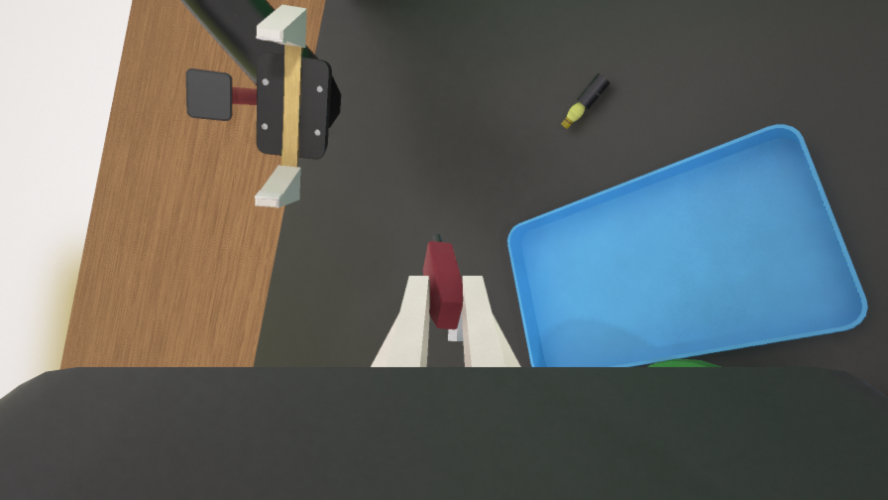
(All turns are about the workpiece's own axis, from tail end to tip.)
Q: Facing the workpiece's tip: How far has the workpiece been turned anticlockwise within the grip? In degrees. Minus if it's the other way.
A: 11
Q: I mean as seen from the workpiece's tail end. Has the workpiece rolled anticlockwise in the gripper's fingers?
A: No
